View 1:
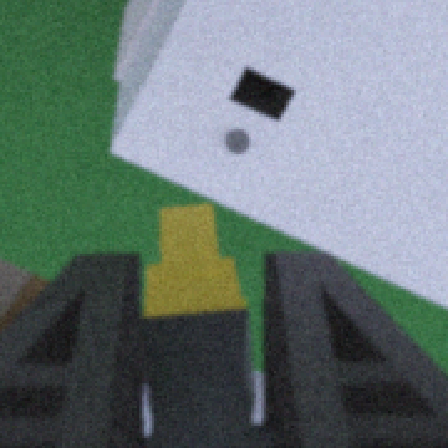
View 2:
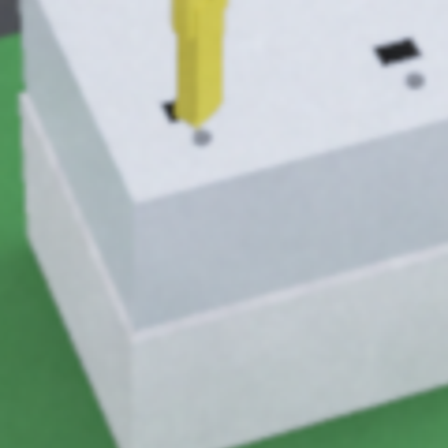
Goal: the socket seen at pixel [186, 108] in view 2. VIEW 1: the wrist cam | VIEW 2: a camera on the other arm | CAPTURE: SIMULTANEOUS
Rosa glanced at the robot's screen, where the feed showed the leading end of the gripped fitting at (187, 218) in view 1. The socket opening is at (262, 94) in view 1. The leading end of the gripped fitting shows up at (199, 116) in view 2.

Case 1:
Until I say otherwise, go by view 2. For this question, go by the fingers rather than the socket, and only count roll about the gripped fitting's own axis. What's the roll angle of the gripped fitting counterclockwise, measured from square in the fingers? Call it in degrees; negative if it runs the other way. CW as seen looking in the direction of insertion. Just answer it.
5
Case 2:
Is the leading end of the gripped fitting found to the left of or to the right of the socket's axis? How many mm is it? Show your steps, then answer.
Tip at (199, 116), socket at (186, 108)
Gap along the axis ≈ 8.6 mm
Pushed straight in, it lands at (197, 179)
Its miss has a component of 13.2 px right
Scale that way ≈ 10.5 px/mm
Offset = 13.2 / 10.5 = 1.3 mm
Answer: right, 1.3 mm
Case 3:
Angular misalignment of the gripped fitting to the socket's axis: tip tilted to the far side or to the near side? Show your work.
If it were straight, the gripped fitting would be seen about 43° from end-on
It's seen about 46° from end-on
Its tail end leans 46 - 43 = 3° to the far side, so its tip points to the near side
Answer: near side
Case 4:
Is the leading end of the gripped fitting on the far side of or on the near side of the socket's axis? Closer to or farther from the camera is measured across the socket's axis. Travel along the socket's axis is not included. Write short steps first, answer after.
View 2: tip at (199, 116), socket at (186, 108)
View 1: tip at (187, 218), socket at (262, 94)
Let g be the gap along the axis, d the offset away from view 2's camera, and s the offset to the right in view 2
s ≈ 1.3 mm
In view 2 it looks -0.7 mm out along the axis: 0.68 g + 0.73 d = -0.7
In view 1 it looks 8.4 mm out along the axis: 0.31 g - 0.53 d + 0.79 s = 8.4
Solving: g = 8.5 mm, d = -8.9 mm
Answer: near side
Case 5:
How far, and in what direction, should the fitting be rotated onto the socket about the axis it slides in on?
31 degrees clockwise
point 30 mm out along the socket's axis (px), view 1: (282, 245)
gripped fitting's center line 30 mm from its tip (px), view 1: (200, 393)
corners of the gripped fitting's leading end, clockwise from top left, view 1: (165, 207), (206, 204), (208, 228), (168, 231)
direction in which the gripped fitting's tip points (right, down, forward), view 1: [-0.03, -0.35, 0.94]
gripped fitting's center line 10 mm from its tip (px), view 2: (200, 33)
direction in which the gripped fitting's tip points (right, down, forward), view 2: [0.02, 0.60, 0.80]
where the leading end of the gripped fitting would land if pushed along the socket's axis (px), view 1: (187, 177)
